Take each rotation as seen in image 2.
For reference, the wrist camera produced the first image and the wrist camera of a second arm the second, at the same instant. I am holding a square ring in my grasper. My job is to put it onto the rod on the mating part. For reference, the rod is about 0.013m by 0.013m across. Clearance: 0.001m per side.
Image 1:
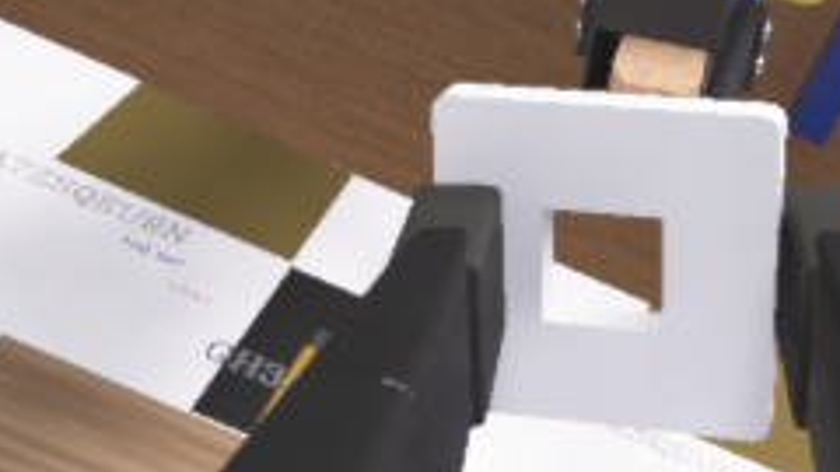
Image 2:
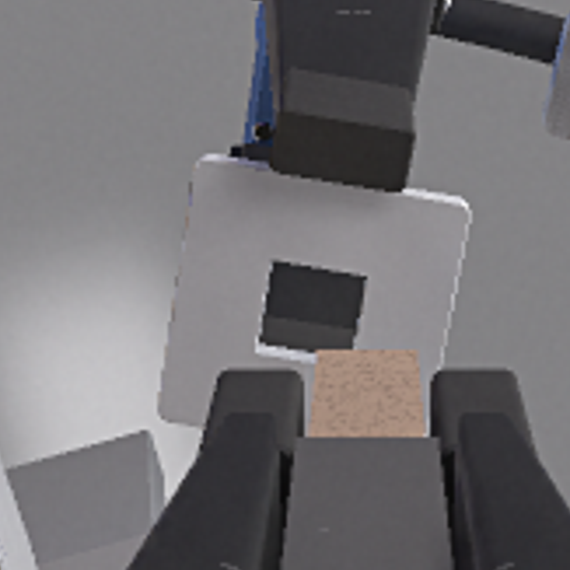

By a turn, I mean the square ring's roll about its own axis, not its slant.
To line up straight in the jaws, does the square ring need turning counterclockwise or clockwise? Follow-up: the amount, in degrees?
0°
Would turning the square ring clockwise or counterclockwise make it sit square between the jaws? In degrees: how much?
0°
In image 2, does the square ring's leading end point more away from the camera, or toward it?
toward
